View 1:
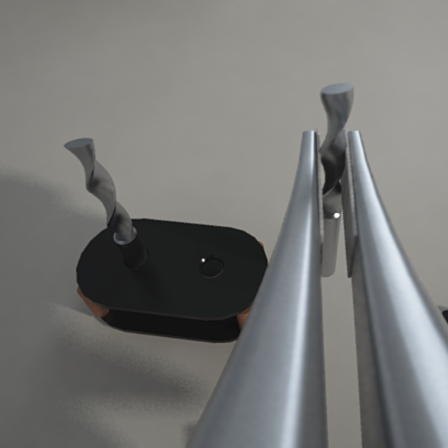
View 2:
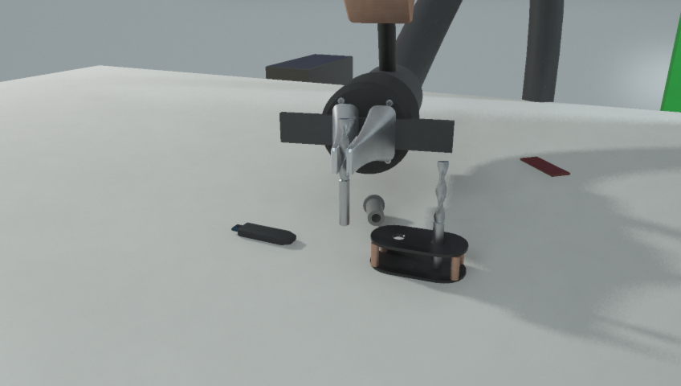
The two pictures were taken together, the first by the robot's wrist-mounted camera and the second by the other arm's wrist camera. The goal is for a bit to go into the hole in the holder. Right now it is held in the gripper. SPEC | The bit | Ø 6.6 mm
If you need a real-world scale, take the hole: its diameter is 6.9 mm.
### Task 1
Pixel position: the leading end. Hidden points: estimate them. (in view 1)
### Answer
[324, 268]

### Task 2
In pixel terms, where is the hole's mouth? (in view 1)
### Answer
[211, 266]

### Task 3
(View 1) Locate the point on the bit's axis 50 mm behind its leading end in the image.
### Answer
[332, 152]

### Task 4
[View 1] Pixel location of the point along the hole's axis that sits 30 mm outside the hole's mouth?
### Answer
[194, 207]

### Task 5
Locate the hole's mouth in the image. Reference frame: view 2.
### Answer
[398, 236]

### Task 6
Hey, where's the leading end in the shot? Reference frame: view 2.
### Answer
[344, 224]

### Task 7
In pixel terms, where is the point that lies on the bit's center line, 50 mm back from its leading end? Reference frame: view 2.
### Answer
[344, 147]

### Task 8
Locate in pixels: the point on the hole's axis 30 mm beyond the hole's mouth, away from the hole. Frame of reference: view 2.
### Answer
[400, 190]

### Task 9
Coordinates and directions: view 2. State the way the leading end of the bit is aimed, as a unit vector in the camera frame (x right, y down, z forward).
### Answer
[0.00, 0.93, 0.36]

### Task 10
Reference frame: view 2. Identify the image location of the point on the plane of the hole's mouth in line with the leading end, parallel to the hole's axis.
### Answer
[344, 229]

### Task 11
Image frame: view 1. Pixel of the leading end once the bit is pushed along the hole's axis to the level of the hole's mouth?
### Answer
[324, 274]

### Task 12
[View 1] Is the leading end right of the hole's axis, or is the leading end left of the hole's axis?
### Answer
Right

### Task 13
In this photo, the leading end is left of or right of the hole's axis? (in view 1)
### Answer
Right

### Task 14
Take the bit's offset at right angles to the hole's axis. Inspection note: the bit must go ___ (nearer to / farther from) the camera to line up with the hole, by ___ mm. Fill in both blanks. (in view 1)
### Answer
Farther from, 7.9 mm

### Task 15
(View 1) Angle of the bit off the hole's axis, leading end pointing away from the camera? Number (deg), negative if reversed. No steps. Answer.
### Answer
0

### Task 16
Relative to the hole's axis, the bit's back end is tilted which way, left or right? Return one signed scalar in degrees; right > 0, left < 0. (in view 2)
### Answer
0
